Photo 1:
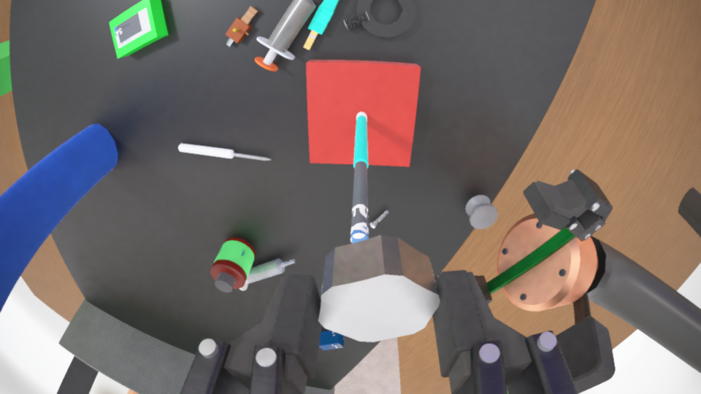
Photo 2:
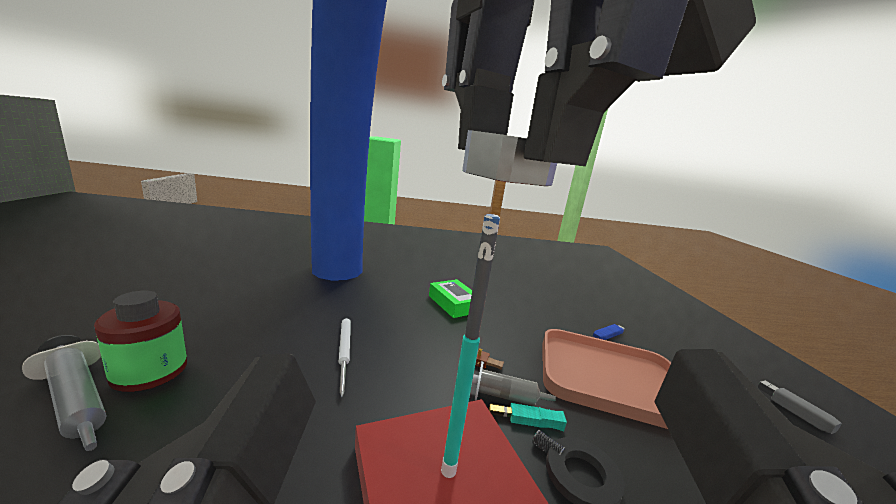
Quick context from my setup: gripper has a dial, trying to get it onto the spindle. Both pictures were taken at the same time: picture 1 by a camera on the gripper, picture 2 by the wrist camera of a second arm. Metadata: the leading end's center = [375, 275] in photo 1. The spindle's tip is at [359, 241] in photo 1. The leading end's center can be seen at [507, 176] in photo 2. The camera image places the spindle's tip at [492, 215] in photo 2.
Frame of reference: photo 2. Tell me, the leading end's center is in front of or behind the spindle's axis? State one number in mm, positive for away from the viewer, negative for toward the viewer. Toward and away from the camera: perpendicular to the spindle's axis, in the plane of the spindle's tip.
-4.2
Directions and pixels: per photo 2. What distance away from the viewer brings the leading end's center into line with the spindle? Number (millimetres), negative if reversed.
4.2
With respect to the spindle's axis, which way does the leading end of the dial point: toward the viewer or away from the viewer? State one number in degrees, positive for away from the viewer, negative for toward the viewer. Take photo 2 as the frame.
1
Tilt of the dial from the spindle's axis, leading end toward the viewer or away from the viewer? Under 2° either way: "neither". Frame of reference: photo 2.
neither
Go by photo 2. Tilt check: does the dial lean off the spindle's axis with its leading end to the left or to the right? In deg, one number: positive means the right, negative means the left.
-1
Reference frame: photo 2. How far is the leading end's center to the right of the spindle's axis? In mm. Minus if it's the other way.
3.1
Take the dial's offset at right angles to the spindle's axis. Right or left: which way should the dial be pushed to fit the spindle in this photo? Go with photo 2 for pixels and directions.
It should be pushed to the left.
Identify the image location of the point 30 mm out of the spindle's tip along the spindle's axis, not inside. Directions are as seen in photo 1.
[357, 314]
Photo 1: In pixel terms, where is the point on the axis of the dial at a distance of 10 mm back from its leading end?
[377, 302]
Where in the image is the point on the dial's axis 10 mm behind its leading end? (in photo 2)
[513, 148]
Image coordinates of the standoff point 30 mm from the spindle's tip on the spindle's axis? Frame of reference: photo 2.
[506, 136]
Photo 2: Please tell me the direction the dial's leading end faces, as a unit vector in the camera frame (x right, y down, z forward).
[-0.13, 0.93, 0.34]
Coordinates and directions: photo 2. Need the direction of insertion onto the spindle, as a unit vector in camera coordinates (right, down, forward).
[-0.13, 0.94, 0.32]
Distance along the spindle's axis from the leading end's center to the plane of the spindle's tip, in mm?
16.0 mm
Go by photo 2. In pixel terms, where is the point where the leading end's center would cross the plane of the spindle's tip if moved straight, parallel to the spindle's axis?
[500, 218]
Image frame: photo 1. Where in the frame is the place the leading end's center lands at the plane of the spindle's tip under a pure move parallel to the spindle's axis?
[374, 240]
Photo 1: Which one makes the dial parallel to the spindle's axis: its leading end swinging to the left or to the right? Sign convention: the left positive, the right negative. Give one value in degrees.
-1
